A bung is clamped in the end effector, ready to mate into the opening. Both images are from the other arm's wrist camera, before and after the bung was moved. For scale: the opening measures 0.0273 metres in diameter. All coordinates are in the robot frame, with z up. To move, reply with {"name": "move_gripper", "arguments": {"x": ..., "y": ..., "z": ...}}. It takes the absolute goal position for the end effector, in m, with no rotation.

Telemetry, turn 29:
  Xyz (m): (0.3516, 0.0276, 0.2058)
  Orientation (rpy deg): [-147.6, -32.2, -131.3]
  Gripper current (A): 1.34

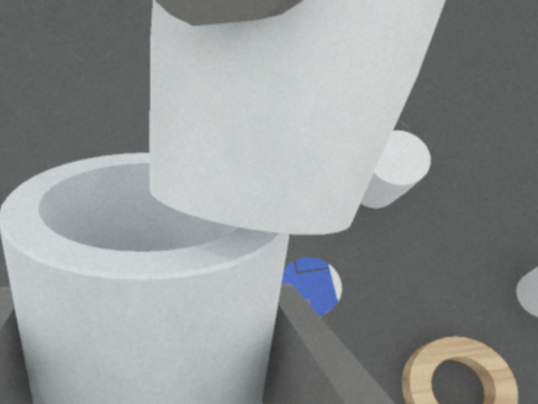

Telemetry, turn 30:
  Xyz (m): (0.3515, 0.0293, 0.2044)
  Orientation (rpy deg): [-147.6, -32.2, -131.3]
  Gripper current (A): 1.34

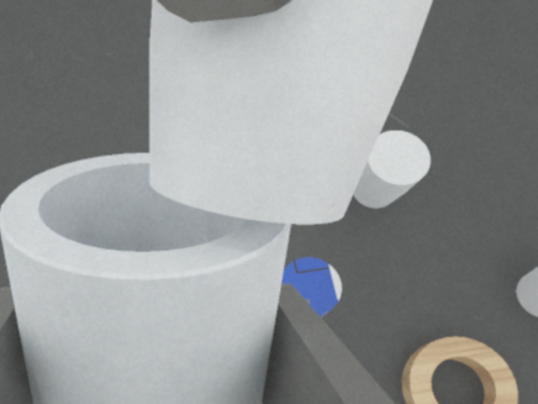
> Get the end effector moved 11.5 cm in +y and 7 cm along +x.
{"name": "move_gripper", "arguments": {"x": 0.4215, "y": 0.1443, "z": 0.2044}}
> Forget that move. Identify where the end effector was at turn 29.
(0.3516, 0.0276, 0.2058)
